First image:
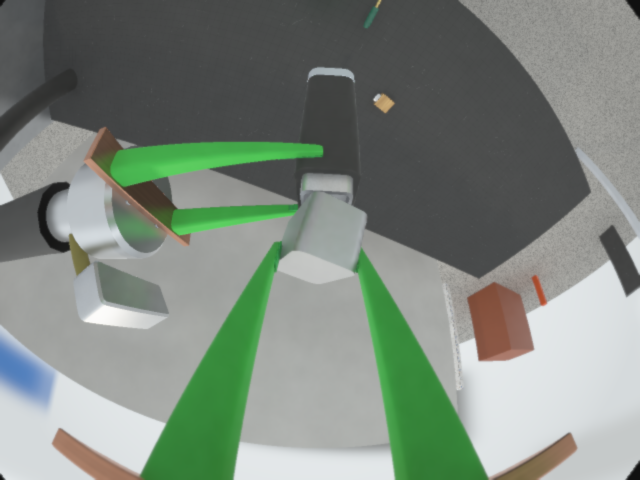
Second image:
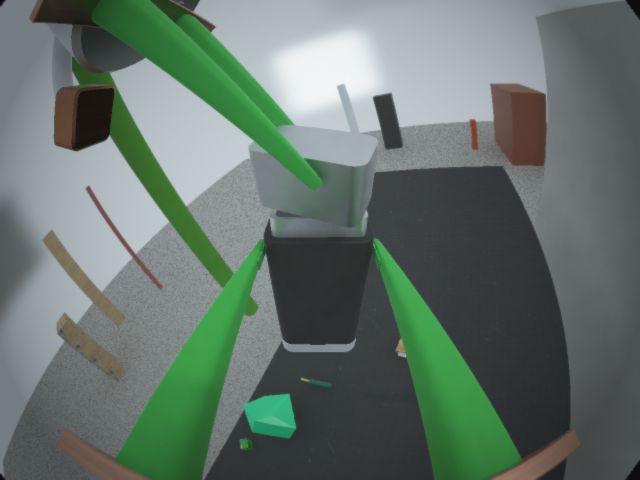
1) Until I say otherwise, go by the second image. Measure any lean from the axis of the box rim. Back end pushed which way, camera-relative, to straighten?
Away from the camera.

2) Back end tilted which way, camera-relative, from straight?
Toward the camera.

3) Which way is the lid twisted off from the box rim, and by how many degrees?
Clockwise, 22°

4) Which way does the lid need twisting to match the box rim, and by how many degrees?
Counterclockwise, 22°

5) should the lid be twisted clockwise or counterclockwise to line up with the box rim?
counterclockwise

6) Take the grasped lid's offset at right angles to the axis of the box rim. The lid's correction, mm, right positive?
1.4 mm

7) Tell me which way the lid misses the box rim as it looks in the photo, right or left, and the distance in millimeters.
Left, 1.4 millimeters

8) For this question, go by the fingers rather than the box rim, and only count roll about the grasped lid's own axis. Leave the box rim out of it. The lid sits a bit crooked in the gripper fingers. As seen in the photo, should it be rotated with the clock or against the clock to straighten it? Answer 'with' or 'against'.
against

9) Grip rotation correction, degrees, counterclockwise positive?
+22°
